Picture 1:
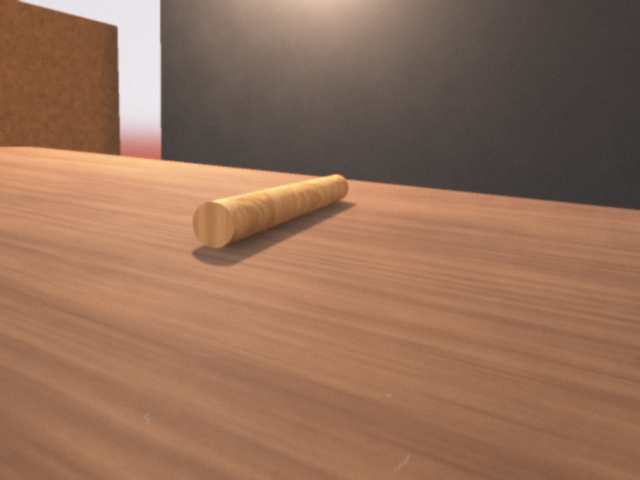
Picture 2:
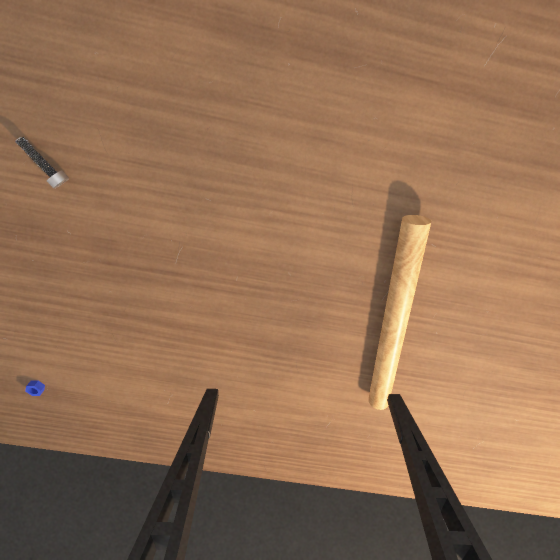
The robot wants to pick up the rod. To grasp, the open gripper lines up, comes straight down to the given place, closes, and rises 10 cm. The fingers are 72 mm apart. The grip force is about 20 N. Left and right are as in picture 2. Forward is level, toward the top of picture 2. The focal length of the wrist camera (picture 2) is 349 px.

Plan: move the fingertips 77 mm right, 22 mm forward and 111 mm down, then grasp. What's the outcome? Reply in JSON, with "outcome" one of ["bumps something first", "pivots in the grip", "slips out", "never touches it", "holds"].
{"outcome": "holds"}
